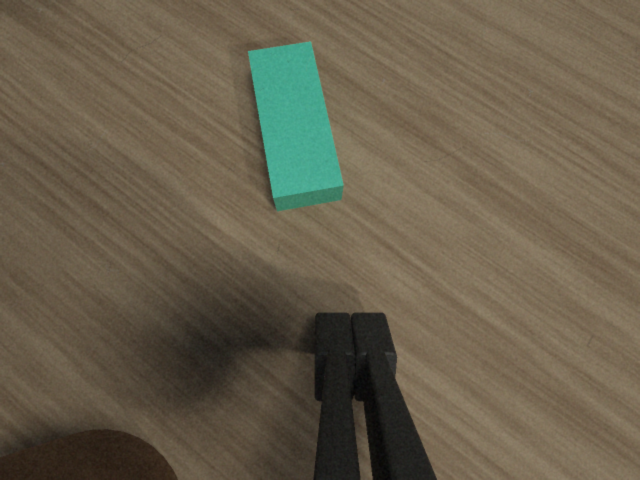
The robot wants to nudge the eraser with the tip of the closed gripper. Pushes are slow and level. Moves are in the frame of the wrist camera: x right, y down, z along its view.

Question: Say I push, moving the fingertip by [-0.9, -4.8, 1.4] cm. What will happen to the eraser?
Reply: It slides along with almost no turn.

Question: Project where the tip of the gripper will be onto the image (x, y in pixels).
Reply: [320, 188]
